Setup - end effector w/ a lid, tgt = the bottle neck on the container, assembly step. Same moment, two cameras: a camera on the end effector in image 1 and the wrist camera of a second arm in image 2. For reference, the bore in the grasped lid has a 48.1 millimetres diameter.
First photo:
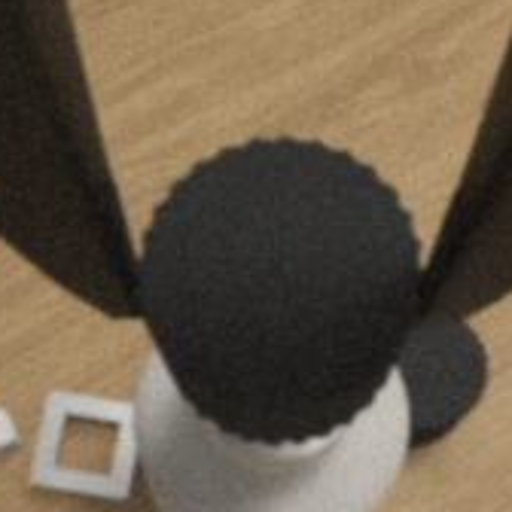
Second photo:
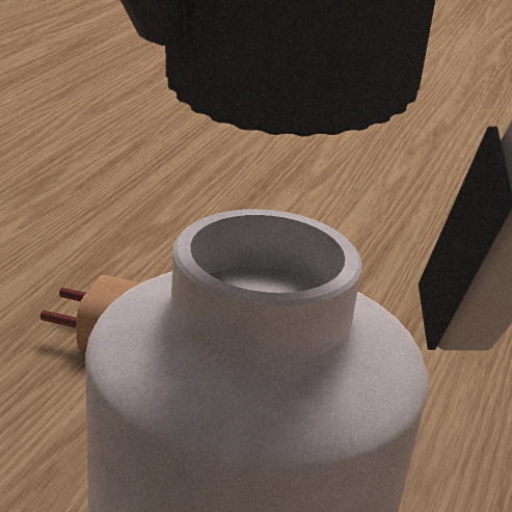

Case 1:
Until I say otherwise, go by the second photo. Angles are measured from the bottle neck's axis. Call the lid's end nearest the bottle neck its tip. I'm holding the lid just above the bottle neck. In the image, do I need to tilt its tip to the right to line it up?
No
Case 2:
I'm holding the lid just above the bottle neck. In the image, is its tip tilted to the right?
Yes
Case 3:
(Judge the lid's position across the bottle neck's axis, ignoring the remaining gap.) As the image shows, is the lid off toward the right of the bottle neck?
Yes
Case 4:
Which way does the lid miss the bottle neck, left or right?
right
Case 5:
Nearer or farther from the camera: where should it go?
farther
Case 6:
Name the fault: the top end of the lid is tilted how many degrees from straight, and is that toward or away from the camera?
6 degrees toward the camera
